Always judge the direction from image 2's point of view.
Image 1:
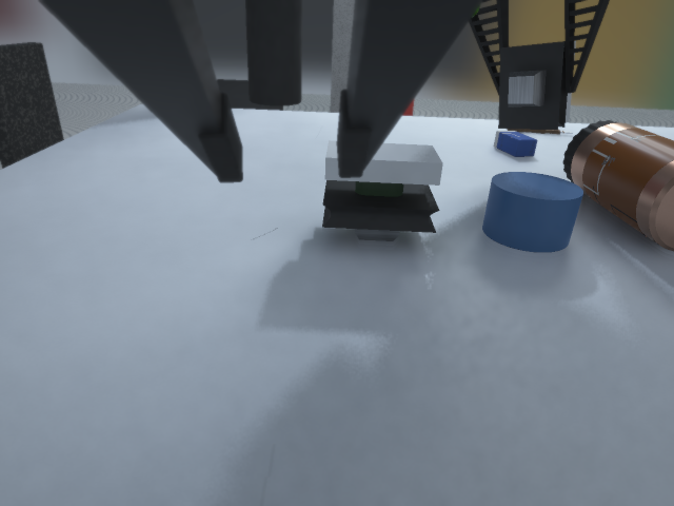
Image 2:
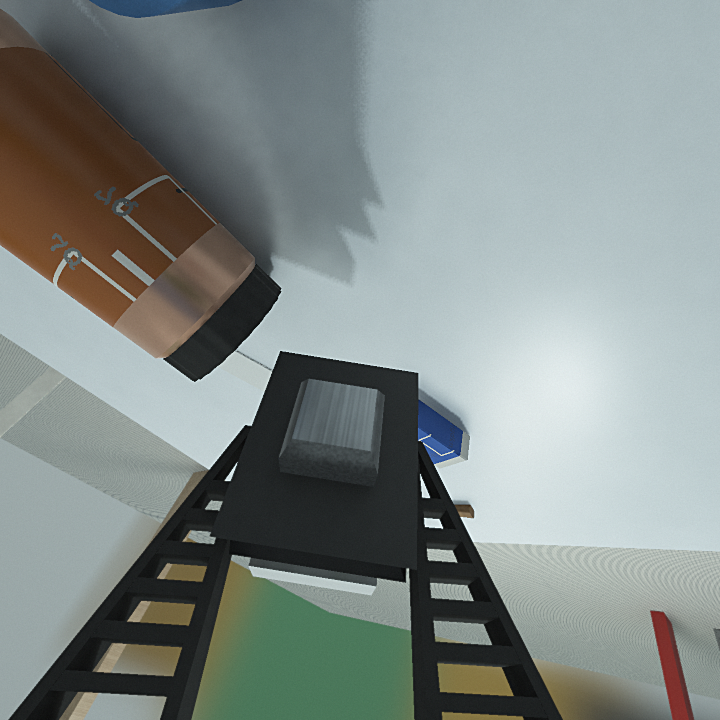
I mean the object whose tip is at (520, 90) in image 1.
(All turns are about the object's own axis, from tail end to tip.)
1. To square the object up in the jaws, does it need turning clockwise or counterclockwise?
counterclockwise
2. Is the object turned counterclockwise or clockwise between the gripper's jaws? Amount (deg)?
clockwise, 4°
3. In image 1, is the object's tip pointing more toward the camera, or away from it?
toward
